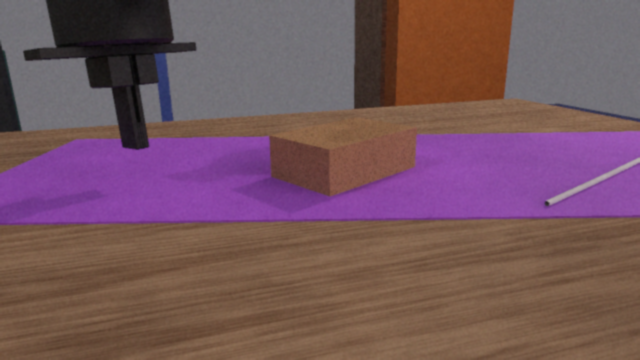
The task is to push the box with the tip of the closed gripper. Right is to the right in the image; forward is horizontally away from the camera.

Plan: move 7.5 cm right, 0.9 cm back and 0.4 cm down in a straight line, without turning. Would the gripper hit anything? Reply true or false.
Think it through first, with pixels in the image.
Path of the gripper's tip: (135, 147) to (244, 154)
Height above the table: 2.5 cm to 2.1 cm
Nothing is in the way.
Answer: false
